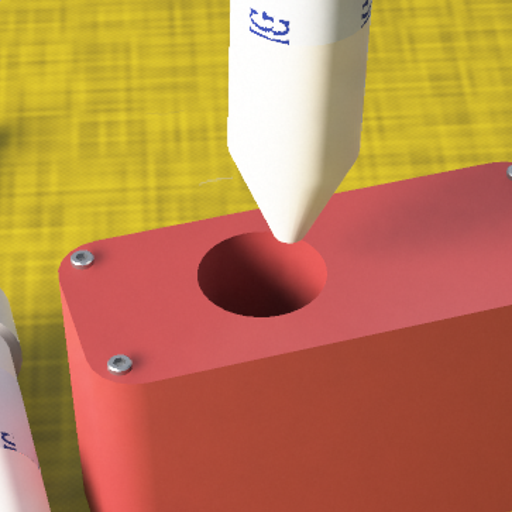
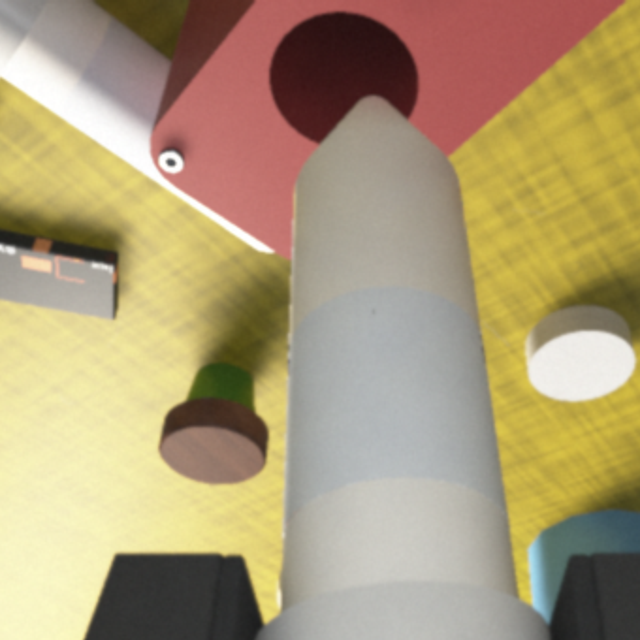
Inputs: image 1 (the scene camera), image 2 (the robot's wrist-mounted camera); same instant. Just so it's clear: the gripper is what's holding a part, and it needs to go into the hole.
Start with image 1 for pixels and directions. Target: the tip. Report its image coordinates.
x=289, y=232
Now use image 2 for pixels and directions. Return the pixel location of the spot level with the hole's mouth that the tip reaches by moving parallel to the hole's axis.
x=374, y=74
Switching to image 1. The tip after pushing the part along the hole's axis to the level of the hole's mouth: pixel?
x=290, y=276
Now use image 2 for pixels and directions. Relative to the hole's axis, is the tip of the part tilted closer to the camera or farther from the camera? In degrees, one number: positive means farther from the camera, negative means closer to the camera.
0
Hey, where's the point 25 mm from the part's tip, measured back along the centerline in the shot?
x=378, y=215
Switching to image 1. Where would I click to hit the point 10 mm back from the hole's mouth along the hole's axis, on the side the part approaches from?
x=261, y=233
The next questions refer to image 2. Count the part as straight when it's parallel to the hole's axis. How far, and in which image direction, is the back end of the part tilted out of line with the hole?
3° to the right
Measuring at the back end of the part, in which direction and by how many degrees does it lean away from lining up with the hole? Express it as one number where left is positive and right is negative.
-3°
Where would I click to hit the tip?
x=373, y=113
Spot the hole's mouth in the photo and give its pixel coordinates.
x=344, y=85
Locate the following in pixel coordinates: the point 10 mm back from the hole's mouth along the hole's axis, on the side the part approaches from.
x=341, y=120
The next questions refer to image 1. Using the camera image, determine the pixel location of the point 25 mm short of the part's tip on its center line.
x=294, y=128
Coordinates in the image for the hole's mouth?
x=262, y=273
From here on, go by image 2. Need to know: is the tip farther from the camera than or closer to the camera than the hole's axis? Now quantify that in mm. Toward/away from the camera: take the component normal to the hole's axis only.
2.4 mm closer
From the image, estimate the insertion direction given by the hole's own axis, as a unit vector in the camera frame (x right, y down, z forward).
[0.00, -0.81, 0.59]
